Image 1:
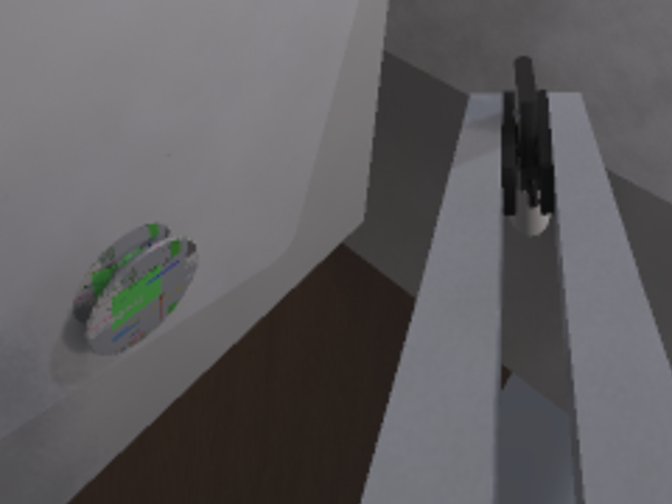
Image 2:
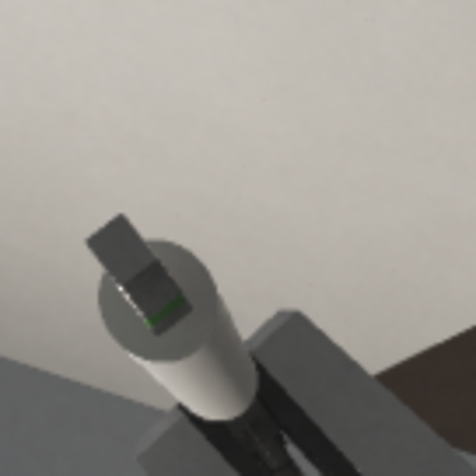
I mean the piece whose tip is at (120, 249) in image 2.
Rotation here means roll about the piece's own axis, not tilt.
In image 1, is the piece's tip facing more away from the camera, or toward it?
away
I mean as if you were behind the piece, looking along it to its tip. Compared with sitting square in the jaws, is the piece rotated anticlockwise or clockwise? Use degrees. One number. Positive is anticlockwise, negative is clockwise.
+6
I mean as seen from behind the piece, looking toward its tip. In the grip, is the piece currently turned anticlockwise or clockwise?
anticlockwise
